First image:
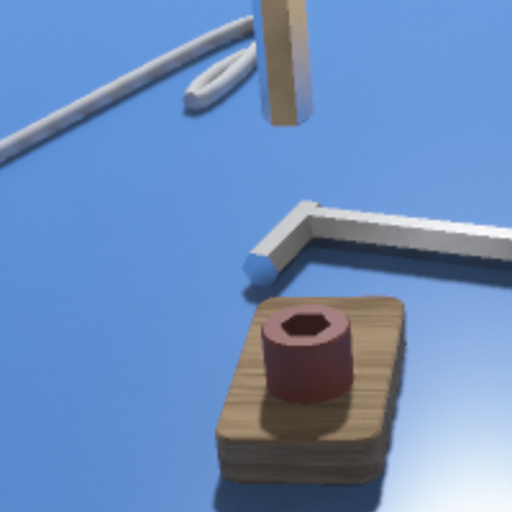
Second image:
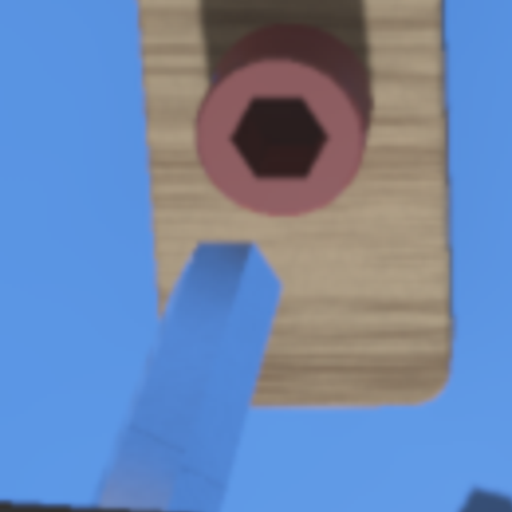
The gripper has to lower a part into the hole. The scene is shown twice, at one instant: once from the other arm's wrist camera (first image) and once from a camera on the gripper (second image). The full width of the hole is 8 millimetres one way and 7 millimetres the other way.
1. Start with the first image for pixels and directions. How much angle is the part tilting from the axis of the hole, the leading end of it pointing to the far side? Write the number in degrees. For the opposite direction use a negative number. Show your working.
If it were straight, the part would be seen about 68° from end-on
It's seen about 69° from end-on
Its back end leans 69 - 68 = 1° to the far side, so its leading end points to the near side
Answer: -1
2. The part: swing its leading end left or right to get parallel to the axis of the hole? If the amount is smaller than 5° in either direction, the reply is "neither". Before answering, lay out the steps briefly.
Leading end at [288, 119]
10 mm back along its center line: [282, 48]
If it were straight, that would be at [282, 48]
The difference has a component of 0.1 px right
At about 7.36 px/mm, that's 0.1 / 7.36 = 0.0 mm
Its back end leans asin(0.0 / 10) = 0° that way
Answer: neither
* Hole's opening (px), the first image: [305, 324]
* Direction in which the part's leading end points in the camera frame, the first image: [0.11, 0.79, 0.61]
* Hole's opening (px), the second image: [279, 138]
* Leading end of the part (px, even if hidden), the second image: [229, 283]
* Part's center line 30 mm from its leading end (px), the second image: [163, 480]
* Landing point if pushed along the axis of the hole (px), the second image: [279, 135]
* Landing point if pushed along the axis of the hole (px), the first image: [305, 325]
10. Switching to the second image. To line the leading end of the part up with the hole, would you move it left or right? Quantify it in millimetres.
Right, 0.1 mm
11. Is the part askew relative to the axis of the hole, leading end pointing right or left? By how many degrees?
0°
